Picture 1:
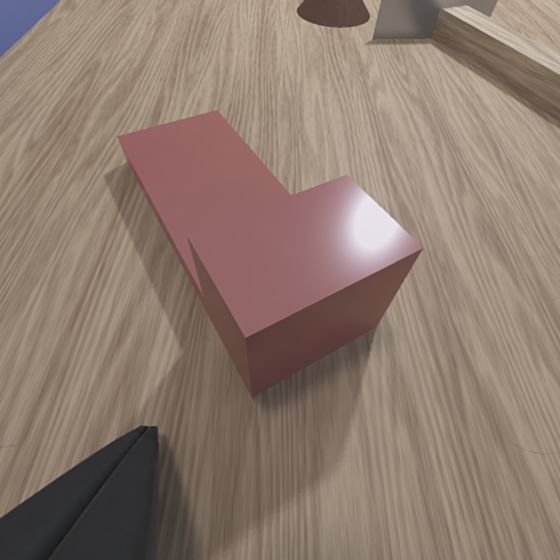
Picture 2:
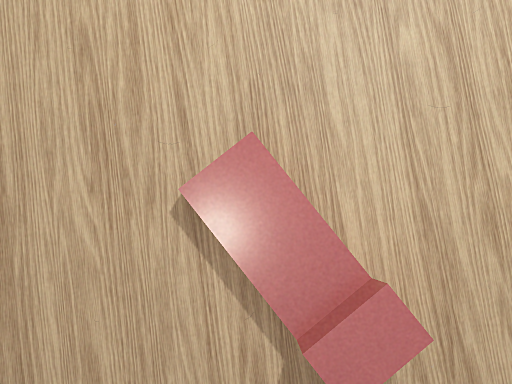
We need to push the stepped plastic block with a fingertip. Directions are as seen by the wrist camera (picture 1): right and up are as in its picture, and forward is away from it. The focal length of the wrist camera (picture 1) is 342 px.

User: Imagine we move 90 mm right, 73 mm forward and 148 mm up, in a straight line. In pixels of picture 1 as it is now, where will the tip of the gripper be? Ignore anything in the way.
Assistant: [373, 88]

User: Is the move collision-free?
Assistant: No
